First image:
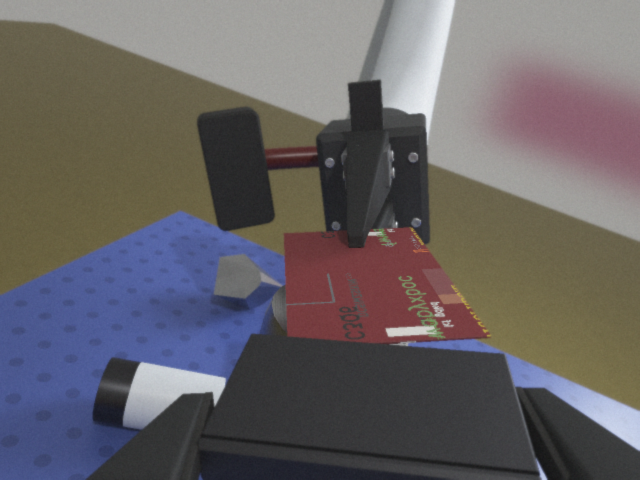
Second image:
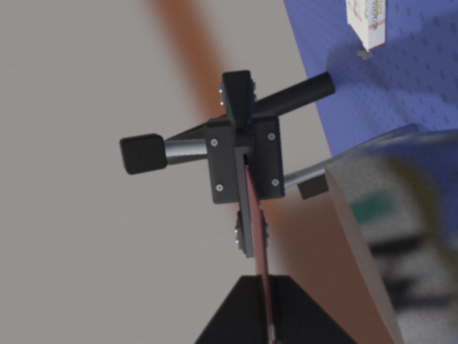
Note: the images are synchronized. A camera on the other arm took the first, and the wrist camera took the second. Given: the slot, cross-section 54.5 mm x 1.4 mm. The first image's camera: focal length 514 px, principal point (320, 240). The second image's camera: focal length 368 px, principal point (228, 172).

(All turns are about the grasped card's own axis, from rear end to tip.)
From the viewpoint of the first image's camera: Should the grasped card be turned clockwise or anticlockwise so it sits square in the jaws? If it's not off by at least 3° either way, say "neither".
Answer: anticlockwise
